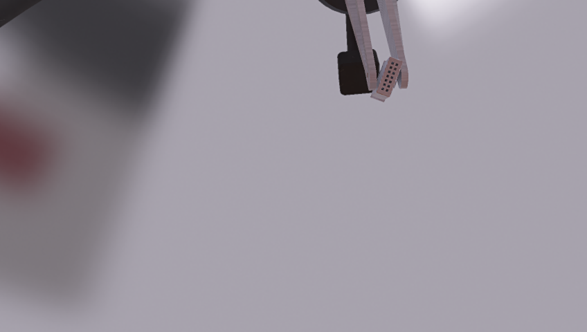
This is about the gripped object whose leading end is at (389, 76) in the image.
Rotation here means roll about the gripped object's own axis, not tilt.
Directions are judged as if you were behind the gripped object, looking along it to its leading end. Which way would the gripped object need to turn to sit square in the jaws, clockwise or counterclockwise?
Clockwise
